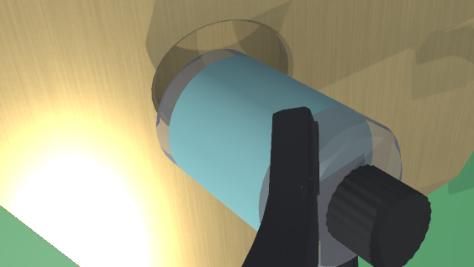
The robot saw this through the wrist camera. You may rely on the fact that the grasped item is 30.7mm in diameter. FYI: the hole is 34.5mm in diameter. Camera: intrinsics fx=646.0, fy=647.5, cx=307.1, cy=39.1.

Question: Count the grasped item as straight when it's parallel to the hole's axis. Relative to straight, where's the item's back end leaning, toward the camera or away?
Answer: It's leaning toward the camera.
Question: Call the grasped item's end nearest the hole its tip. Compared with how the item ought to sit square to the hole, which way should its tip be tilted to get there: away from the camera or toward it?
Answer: Toward it
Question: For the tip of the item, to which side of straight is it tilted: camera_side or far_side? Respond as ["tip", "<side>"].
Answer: ["tip", "far_side"]
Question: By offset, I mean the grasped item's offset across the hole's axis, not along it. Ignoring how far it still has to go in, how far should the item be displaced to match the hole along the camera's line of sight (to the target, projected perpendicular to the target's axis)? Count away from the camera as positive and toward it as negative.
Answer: -0.6 mm
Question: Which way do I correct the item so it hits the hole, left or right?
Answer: right
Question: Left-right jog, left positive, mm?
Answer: -6.1 mm
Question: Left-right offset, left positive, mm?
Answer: 6.1 mm
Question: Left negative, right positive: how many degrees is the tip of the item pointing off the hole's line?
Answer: -22°
